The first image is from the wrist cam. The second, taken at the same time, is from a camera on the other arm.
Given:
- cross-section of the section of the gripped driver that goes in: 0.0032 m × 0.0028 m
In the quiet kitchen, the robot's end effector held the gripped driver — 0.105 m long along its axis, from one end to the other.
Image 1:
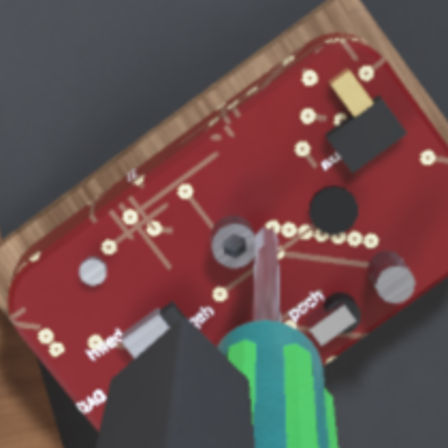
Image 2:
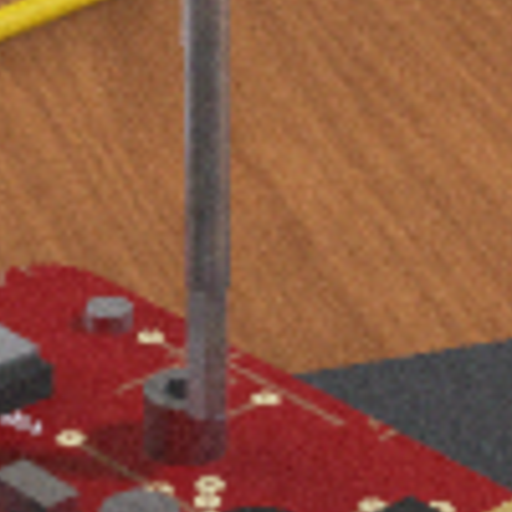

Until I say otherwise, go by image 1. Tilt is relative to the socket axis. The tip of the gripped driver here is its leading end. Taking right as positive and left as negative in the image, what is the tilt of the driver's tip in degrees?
5°
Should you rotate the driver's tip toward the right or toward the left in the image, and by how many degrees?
Toward the left, 5°
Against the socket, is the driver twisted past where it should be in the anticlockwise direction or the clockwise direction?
anticlockwise
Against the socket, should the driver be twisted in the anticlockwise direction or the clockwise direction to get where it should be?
clockwise
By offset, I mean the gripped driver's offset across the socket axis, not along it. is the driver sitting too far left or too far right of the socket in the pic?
too far right
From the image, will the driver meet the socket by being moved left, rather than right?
Yes
